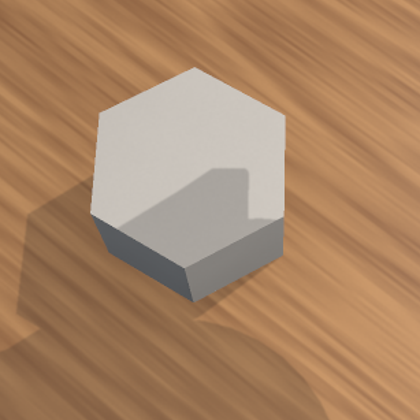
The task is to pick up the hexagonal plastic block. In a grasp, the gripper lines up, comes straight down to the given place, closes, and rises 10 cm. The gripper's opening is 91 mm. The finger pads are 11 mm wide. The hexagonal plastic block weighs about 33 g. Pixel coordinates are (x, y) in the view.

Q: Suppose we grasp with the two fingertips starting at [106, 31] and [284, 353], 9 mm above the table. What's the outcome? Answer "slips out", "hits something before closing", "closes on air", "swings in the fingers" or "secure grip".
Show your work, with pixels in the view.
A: Way in: clear.
The fingers overlap it by 17 mm from their tips.
Width at the pads: 40 mm
Once gripped, the pads press on it head-on.
Weight: about 33 g
Center of mass: [194, 186], 1 mm horizontally from the middle of where it's gripped
The pads can hold that.
Answer: secure grip
